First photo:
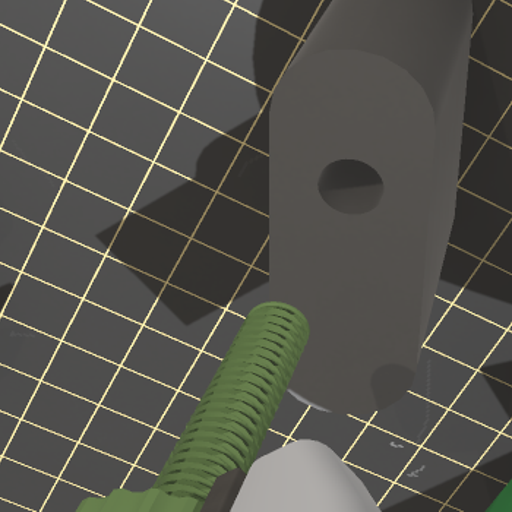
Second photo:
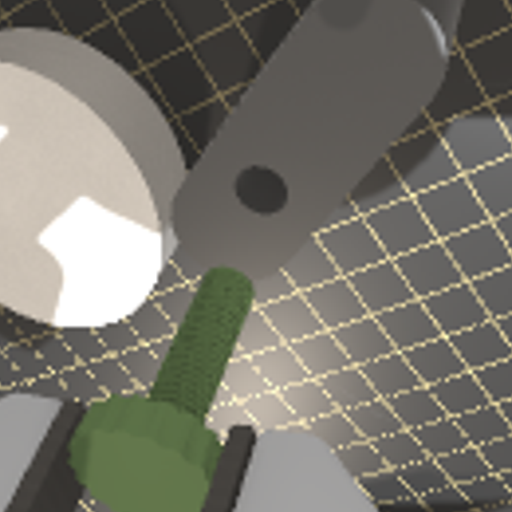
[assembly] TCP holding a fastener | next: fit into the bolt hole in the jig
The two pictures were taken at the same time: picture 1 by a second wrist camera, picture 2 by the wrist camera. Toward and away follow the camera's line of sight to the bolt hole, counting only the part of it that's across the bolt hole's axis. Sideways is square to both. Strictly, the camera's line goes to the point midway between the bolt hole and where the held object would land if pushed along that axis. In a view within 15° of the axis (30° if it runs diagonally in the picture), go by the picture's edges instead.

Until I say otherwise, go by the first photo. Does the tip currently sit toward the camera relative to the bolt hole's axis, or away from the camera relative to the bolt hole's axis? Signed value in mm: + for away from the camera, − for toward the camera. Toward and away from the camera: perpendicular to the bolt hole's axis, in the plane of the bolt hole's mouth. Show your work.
The first photo: tip at [278, 326], bolt hole at [350, 187]
The second photo: tip at [229, 286], bolt hole at [261, 190]
Let g be the gap along the axis, d the offset away from the first photo's camera, and s the offset to the right in the first photo
s ≈ -1.0 mm
In the first photo it looks 13.5 mm out along the axis: 0.61 g + 0.79 d + 0.01 s = 13.5
In the second photo it looks 11.0 mm out along the axis: 0.59 g - 0.72 d - 0.36 s = 11.0
Solving: g = 20.0 mm, d = 1.6 mm
Answer: 1.6
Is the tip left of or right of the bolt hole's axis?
Left
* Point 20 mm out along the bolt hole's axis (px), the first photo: [295, 316]
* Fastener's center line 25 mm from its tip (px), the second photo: [154, 461]
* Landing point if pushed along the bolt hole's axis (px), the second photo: [276, 190]
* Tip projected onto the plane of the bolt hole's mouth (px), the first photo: [336, 195]
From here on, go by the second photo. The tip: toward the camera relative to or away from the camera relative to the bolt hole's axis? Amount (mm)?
Toward, 1.1 mm
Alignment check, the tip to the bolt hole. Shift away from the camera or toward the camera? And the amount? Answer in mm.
Away, 1.1 mm
